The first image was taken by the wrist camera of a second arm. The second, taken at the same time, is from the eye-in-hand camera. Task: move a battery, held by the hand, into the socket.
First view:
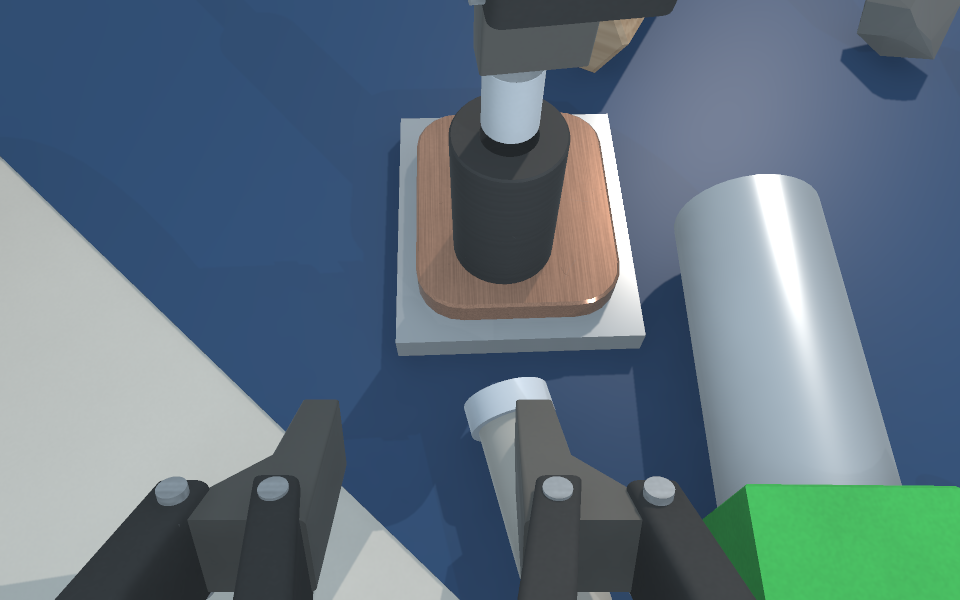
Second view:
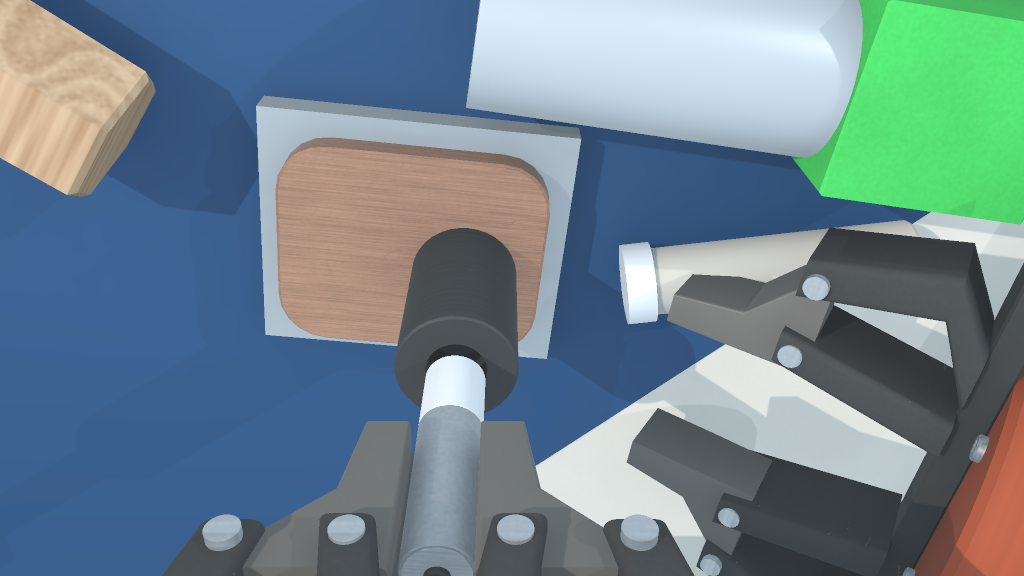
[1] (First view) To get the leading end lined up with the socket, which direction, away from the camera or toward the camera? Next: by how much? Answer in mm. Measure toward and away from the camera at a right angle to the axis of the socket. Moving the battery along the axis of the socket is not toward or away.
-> 0 mm
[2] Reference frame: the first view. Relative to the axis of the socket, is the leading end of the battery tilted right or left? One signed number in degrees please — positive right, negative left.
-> 0
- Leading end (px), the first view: [510, 123]
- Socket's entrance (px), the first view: [509, 133]
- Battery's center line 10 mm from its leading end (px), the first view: [513, 80]
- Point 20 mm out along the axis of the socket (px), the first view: [514, 44]
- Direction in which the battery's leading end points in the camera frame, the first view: [-0.01, 0.50, 0.86]
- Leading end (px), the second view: [455, 379]
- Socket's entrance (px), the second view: [456, 370]
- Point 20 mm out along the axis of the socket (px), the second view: [450, 443]
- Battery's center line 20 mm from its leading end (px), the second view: [448, 454]
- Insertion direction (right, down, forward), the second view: [-0.01, -0.50, 0.86]
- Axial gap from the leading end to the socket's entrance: 3 mm
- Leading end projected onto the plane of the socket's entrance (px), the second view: [456, 370]
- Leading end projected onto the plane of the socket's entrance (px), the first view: [509, 133]
